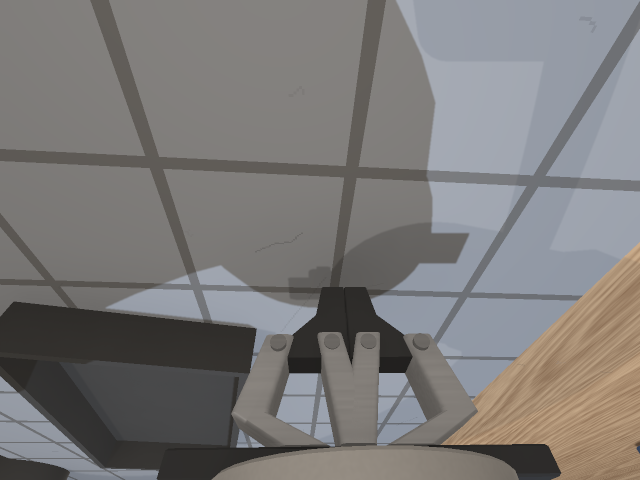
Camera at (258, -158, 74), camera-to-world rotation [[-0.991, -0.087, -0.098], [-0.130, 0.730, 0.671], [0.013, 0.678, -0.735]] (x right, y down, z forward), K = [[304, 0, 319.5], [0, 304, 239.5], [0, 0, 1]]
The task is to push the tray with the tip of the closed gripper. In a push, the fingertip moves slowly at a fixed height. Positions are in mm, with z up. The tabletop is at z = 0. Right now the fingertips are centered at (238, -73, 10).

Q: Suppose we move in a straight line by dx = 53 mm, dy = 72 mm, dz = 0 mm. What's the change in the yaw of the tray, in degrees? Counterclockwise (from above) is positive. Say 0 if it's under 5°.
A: 0
